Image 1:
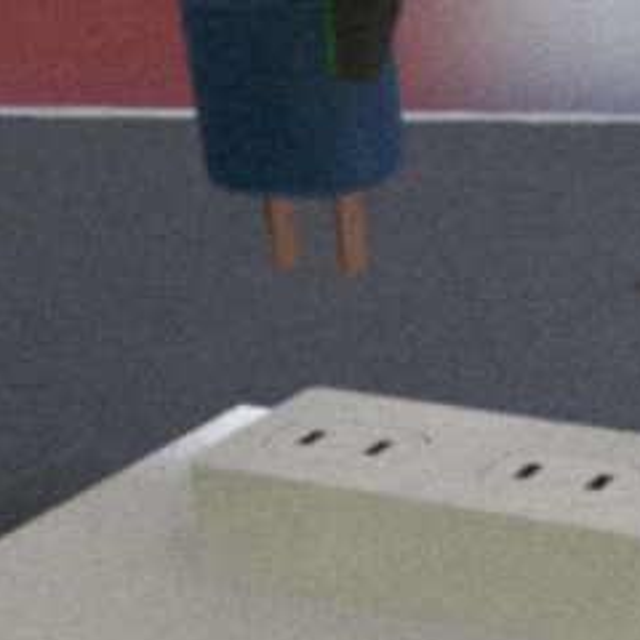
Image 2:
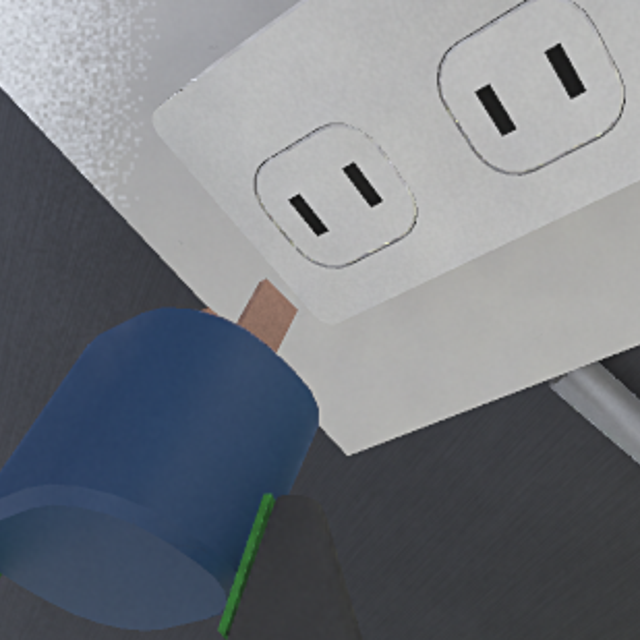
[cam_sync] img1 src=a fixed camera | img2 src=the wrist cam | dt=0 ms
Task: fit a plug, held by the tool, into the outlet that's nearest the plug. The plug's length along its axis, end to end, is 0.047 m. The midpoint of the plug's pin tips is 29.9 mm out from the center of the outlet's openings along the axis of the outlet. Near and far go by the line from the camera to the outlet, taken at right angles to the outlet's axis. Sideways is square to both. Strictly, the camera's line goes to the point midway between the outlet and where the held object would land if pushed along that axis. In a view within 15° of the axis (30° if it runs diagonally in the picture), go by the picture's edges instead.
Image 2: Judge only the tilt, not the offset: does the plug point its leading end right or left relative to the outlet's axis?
Left

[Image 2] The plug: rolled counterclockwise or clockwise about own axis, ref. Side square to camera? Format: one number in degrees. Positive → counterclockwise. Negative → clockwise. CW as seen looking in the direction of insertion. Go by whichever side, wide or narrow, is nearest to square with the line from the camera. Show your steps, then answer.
Across its leading end, its midline runs from x=234, y=292 to x=266, y=323
Square to the camera, that would run from x=230, y=296 to x=270, y=319
So it's rolled about 24° clockwise
Final answer: -24

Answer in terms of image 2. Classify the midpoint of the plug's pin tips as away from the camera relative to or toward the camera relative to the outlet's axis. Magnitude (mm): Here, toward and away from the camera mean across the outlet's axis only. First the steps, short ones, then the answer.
Image 2: leading end at x=250, y=308, outlet at x=335, y=200
Image 1: leading end at x=320, y=269, outlet at x=345, y=442
Let g be the gap along the axis, d the offset away from image 2's camera, and s the offset to the right in image 2
s ≈ -0.2 mm
In image 2 it looks 20.3 mm out along the axis: 0.59 g + 0.81 d = 20.3
In image 1 it looks 28.5 mm out along the axis: 0.94 g + 0.06 d - 0.32 s = 28.5
Solving: g = 30.0 mm, d = 3.2 mm
Final answer: Away, 3.2 mm

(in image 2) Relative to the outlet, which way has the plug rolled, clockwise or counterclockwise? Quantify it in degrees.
Clockwise, 1 deg

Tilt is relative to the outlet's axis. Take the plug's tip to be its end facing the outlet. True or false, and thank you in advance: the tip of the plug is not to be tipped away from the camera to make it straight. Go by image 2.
False

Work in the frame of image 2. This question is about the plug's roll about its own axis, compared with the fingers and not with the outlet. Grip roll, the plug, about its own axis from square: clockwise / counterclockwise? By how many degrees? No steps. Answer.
Counterclockwise, 27 deg
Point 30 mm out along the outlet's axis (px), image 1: x=339, y=269
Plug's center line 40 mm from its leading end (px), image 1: x=286, y=22
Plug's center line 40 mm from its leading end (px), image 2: x=130, y=525
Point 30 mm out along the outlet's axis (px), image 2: x=261, y=296
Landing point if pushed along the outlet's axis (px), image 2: x=324, y=211
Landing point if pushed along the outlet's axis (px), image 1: x=326, y=441
